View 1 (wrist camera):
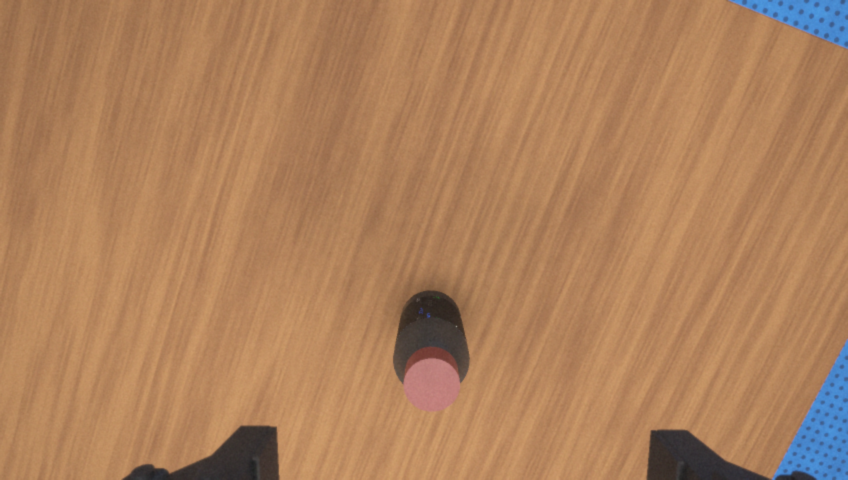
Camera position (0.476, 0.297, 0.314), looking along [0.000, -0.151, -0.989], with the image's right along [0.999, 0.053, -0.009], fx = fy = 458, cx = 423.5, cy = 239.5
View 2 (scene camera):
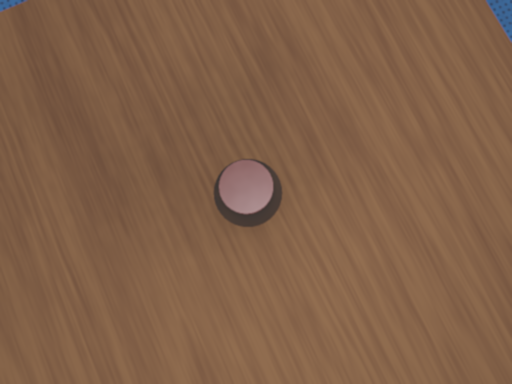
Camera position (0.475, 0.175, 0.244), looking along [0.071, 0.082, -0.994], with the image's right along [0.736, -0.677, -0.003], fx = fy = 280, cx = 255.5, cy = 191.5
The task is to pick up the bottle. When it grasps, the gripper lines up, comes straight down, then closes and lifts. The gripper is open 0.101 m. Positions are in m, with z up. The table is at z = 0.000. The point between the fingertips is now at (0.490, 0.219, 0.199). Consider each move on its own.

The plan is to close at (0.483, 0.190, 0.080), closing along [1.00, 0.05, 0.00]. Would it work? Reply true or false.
true

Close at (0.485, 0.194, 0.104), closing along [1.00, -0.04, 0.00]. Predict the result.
The fingers miss it, and close on air.

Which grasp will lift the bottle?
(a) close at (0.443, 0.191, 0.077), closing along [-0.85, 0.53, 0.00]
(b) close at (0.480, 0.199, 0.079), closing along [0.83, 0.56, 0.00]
(b)

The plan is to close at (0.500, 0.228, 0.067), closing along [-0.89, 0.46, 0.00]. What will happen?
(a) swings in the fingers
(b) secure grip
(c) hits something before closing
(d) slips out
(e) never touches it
e

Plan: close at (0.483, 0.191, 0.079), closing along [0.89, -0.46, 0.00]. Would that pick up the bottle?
Yes

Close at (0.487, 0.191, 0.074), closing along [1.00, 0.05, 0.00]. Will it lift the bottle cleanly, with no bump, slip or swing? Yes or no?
Yes
